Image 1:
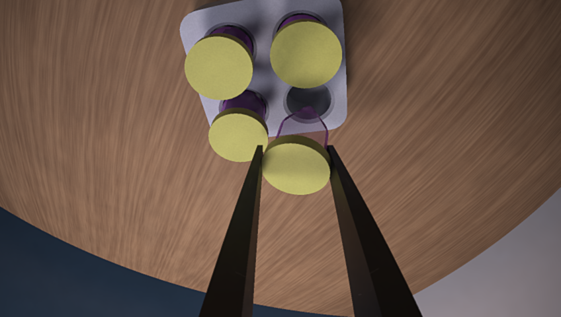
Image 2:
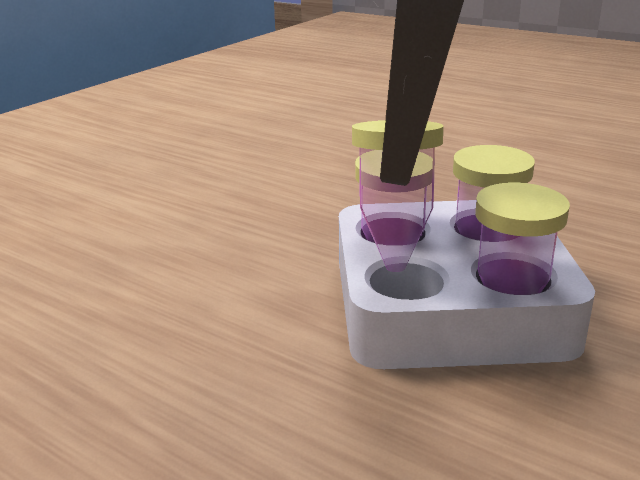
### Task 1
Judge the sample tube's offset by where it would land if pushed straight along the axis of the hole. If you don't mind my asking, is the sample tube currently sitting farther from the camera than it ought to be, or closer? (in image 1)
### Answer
farther

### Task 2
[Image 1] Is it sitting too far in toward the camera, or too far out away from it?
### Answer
Too far out away from it

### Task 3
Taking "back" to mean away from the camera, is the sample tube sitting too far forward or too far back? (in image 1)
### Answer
too far back

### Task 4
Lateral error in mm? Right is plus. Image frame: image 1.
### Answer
-1 mm

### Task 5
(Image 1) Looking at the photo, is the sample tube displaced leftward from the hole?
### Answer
Yes

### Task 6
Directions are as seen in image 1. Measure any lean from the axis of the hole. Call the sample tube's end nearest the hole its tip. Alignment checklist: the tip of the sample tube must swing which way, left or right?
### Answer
left

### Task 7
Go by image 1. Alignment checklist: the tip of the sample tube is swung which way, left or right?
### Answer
right
